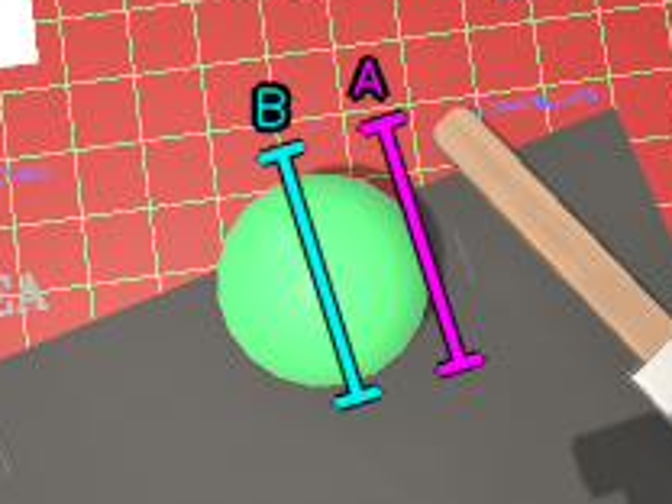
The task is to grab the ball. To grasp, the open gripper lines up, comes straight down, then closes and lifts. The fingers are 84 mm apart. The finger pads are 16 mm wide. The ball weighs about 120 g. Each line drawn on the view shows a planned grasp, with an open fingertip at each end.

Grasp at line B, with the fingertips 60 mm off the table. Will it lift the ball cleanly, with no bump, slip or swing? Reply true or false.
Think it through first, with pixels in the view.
Open fingertips: (281, 152) and (357, 397)
Way in: clear.
The fingers overlap it by 14 mm from their tips.
They meet a corner or a slope.
That's too steep for friction to hold.
Answer: false
